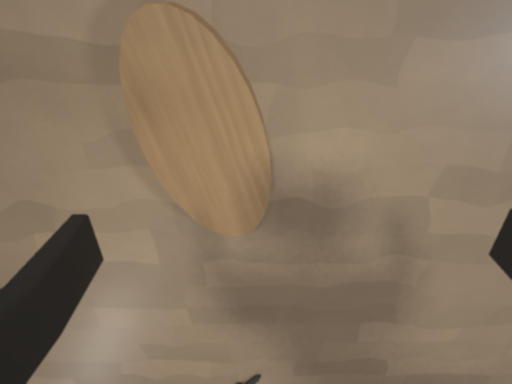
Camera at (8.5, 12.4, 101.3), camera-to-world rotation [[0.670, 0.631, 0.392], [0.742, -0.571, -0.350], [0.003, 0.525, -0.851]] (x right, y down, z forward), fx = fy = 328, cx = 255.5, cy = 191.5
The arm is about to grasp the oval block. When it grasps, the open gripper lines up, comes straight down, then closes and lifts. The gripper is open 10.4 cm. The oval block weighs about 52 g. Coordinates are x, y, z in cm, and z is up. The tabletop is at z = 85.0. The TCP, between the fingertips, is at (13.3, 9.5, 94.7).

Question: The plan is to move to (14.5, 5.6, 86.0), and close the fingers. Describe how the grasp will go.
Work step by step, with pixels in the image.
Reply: Open fingertips: (139, 185) and (332, 182)
Their height above the table: 1.0 cm
Way in: clear.
The fingers overlap it by 0.5 cm from their tips.
Width at the pads: 5.8 cm
Once gripped, the pads press on it about 10° from head-on.
Weight: about 52 g
Center of mass: (204, 136), 2.7 cm horizontally from the middle of where it's gripped
The pads can hold that.
Answer: It's held firmly, and lifts cleanly.
